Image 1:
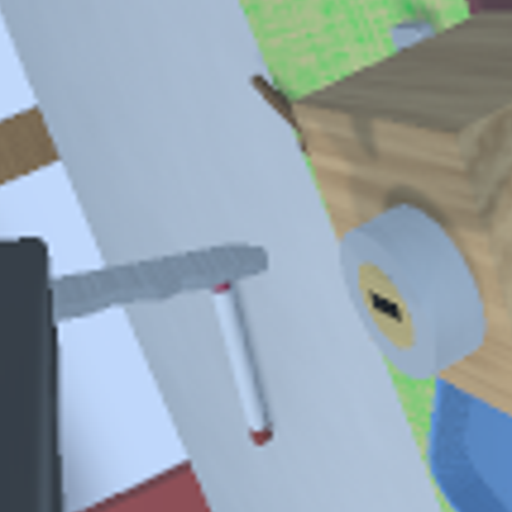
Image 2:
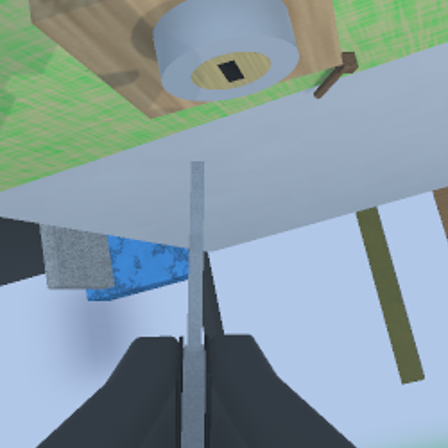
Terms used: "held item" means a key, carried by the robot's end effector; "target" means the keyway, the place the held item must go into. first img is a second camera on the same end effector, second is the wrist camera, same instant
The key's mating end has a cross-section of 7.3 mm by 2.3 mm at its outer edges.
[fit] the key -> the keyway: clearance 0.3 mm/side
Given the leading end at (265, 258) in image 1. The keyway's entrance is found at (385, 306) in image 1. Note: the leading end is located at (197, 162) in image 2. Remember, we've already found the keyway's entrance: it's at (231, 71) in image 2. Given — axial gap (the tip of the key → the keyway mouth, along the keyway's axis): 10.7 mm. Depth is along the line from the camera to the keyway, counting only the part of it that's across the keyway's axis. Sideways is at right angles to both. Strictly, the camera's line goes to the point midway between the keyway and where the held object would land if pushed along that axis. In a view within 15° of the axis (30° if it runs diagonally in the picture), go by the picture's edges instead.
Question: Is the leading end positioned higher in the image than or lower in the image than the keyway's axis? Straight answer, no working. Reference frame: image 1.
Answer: Higher
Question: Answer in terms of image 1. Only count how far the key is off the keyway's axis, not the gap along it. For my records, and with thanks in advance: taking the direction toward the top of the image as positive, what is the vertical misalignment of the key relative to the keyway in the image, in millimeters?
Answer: +13 mm
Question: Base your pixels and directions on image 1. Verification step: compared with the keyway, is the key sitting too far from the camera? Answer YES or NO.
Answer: YES
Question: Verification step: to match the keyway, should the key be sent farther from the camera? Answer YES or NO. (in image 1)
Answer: NO
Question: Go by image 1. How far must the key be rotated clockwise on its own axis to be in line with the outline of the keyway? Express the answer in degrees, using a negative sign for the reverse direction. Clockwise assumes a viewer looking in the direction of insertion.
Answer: -17.4
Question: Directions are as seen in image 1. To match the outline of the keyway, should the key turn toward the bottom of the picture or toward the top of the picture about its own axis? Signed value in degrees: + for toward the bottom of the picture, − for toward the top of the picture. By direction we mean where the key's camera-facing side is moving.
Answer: -17.4
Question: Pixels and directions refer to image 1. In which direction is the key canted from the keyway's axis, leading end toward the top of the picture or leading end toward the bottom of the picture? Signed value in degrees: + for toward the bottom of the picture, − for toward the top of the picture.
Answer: 13.6
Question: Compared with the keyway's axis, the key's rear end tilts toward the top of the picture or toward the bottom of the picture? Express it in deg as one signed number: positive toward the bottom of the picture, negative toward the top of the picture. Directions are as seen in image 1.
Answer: -13.6
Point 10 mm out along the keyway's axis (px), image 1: (322, 340)
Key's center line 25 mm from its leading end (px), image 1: (83, 295)
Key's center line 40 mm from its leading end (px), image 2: (193, 404)
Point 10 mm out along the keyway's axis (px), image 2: (244, 127)
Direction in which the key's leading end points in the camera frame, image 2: [-0.01, -0.98, 0.18]
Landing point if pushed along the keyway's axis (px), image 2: (186, 106)
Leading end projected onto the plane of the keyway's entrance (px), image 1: (332, 225)
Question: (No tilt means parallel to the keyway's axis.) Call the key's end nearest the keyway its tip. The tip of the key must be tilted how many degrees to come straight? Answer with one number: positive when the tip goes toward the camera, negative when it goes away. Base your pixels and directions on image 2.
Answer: -6.0°
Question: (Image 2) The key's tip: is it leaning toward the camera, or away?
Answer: toward
